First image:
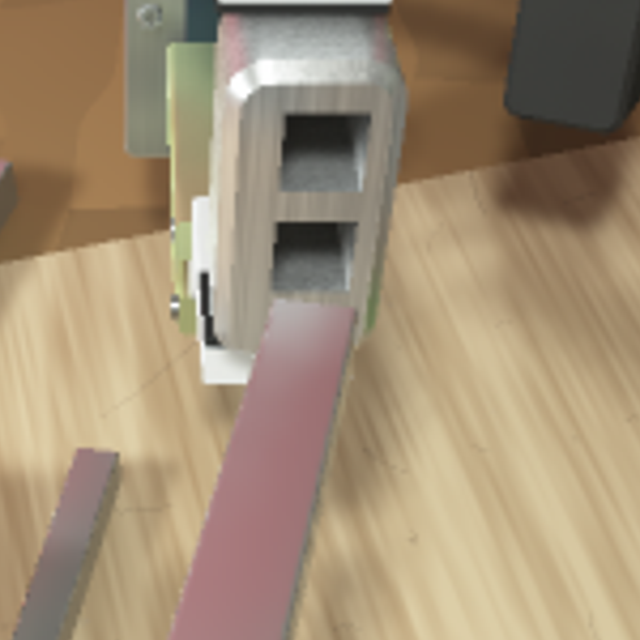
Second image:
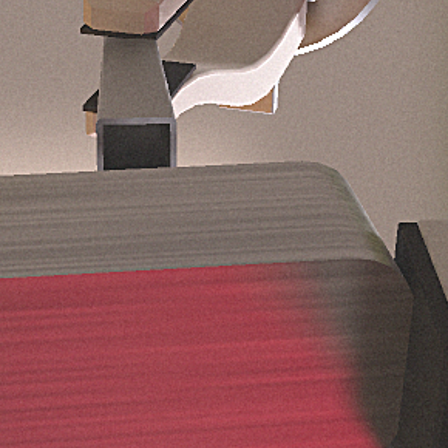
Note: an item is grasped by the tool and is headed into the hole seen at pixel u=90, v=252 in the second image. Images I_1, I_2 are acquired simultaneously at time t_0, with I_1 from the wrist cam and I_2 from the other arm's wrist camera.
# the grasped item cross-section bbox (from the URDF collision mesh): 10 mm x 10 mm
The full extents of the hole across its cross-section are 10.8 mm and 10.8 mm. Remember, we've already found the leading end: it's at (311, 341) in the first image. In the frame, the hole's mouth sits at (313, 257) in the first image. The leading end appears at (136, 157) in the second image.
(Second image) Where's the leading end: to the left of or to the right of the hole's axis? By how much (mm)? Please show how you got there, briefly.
Leading end at (136, 157), hole at (90, 252)
Gap along the axis ≈ 30.3 mm
Pushed straight in, it lands at (168, 278)
Its miss has a component of 71.1 px to the right
Scale that way ≈ 9.71 px/mm
Offset = 71.1 / 9.71 = 7.3 mm
So: 7.3 mm right
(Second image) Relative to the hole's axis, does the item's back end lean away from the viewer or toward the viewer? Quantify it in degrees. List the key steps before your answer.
Leading end at (136, 157)
50 mm back along its center line: (132, 93)
If it were straight, that would be at (102, 26)
The difference has a component of 69.3 px away from the viewer
At about 5.87 px/mm, that's 69.3 / 5.87 = 11.8 mm
Its back end leans asin(11.8 / 50) = 14° that way, so its leading end points toward the viewer
So: 14° away
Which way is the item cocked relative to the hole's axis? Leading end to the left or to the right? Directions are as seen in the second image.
Left
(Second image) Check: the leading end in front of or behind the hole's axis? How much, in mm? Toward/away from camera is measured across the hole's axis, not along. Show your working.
The second image: leading end at (136, 157), hole at (90, 252)
The first image: leading end at (311, 341), hole at (313, 257)
Let g be the gap along the axis, d the offset away from the second image's camera, and s the offset to the right in the second image
s ≈ 7.3 mm
In the second image it looks 10.8 mm out along the axis: 0.49 g - 0.87 d + 0.05 s = 10.8
In the first image it looks -1.7 mm across the axis (right is positive): -0.92 d + 0.39 s = -1.7
Solving: g = 30.1 mm, d = 4.9 mm
So: 4.9 mm behind
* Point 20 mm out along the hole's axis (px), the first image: (327, 346)
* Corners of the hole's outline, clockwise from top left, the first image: (275, 222), (357, 222), (349, 291), (270, 291)
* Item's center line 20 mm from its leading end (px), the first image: (287, 435)
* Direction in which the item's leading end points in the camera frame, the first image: [0.22, -0.63, 0.74]
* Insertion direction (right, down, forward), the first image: [0.00, -0.72, 0.70]
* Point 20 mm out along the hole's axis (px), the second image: (77, 169)
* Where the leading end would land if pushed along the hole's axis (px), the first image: (291, 204)
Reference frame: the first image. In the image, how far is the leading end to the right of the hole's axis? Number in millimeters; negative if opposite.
-1.8
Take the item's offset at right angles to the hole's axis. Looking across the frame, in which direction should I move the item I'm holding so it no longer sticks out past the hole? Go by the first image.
To the right.
